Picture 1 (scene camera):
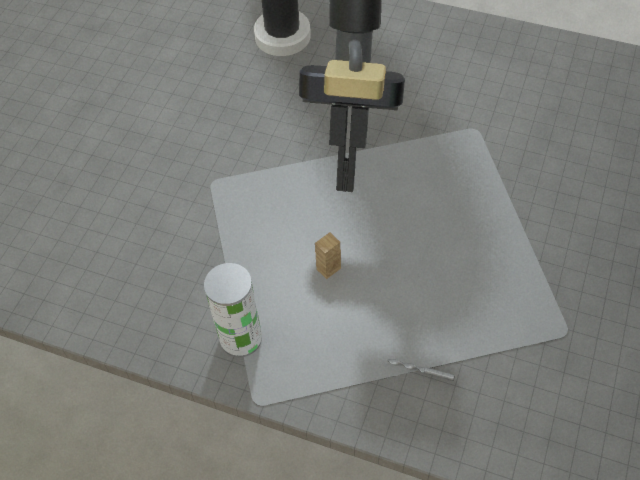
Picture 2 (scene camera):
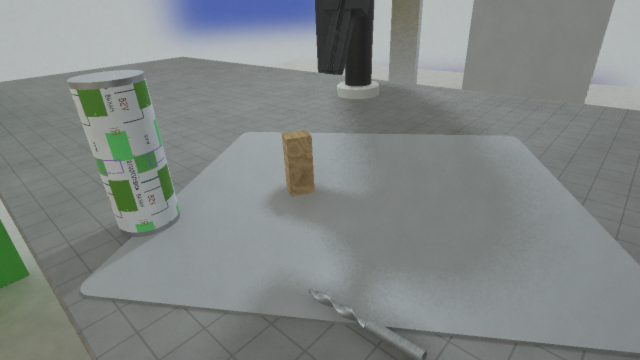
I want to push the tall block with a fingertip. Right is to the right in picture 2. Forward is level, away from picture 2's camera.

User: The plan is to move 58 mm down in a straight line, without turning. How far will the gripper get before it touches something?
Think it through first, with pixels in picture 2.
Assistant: Path of the gripper's tip: (331, 73) to (333, 129)
Height above the table: 115 mm to 57 mm
Nothing is in the way.
Answer: All the way
